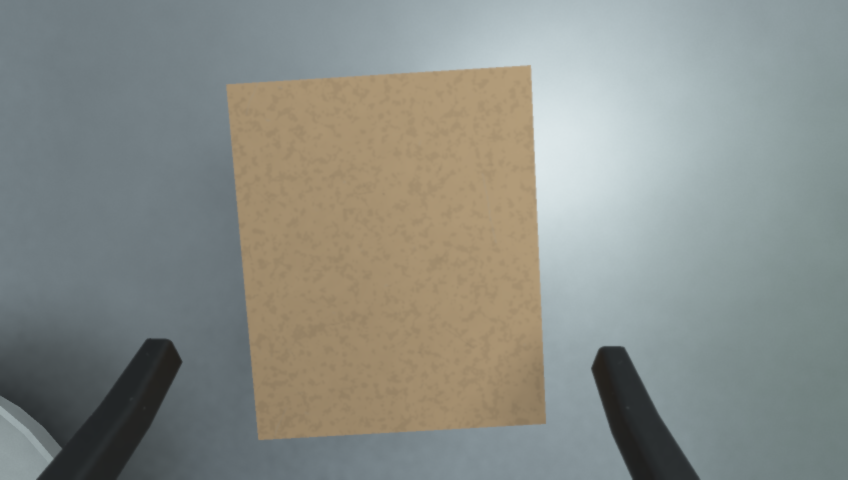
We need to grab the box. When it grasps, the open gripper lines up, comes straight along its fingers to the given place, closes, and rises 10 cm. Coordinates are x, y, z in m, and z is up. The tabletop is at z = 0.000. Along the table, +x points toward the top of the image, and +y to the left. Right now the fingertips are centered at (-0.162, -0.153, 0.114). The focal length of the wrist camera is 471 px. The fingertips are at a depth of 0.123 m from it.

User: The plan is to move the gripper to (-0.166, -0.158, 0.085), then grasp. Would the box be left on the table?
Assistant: No.
